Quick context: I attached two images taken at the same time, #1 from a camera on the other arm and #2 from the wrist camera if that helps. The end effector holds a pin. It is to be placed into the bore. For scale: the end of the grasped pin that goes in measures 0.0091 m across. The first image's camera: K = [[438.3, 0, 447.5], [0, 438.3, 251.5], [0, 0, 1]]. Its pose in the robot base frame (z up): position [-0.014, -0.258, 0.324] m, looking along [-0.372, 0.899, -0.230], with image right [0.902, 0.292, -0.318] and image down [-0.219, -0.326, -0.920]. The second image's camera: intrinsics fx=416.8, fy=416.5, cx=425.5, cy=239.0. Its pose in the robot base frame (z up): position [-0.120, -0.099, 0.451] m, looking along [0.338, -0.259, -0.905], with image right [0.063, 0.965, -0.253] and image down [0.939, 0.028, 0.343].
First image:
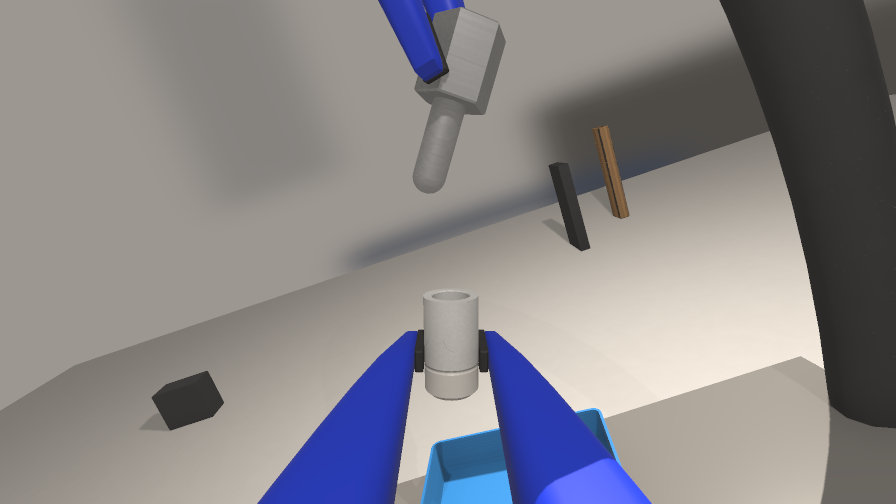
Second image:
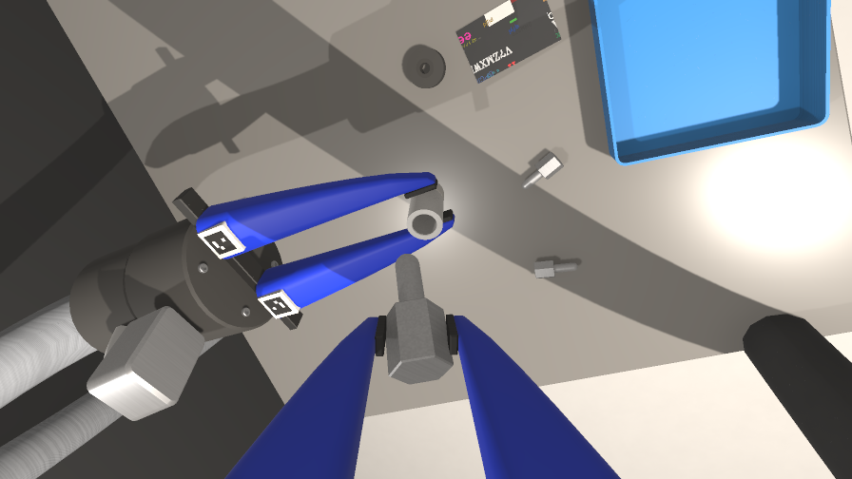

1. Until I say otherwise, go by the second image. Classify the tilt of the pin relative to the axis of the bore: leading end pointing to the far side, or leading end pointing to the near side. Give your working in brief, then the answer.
If it were straight, the pin would be seen about 38° from end-on
It's seen about 51° from end-on
Its tail end leans 51 - 38 = 13° to the far side, so its leading end points to the near side
Answer: near side
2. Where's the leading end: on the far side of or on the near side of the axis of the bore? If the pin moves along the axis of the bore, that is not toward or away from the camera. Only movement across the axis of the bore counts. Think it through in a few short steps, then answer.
The second image: leading end at (406, 256), bore at (424, 225)
The first image: leading end at (424, 192), bore at (450, 295)
Let g be the gap along the axis, d the offset away from the second image's camera, and s the offset to the right in the second image
s ≈ -5.8 mm
In the second image it looks 12.5 mm out along the axis: 0.55 g + 0.83 d + 0.02 s = 12.5
In the first image it looks 27.8 mm out along the axis: 0.97 g - 0.13 d + 0.22 s = 27.8
Solving: g = 29.4 mm, d = -4.3 mm
Answer: near side
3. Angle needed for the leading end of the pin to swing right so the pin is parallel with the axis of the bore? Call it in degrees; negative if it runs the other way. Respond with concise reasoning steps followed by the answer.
Leading end at (406, 256)
30 mm back along its center line: (415, 326)
If it were straight, that would be at (397, 314)
The difference has a component of 19.7 px right
At about 3.09 px/mm, that's 19.7 / 3.09 = 6.4 mm
Its tail end leans asin(6.4 / 30) = 12° that way, so its leading end points left
Answer: 12
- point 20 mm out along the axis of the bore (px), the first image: (449, 226)
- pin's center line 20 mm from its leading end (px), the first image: (444, 120)
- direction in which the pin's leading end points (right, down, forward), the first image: [-0.28, 0.96, 0.08]
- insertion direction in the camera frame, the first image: [0.01, 0.99, 0.16]
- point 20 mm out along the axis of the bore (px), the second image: (421, 252)
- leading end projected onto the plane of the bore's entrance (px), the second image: (412, 214)
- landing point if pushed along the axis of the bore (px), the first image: (426, 297)
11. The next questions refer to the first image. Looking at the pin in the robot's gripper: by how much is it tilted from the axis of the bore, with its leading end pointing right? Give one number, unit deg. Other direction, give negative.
-17
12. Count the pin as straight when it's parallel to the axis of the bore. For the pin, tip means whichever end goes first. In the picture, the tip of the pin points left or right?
left
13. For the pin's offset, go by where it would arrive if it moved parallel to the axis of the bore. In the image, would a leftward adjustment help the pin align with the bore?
No
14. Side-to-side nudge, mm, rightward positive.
6.8 mm
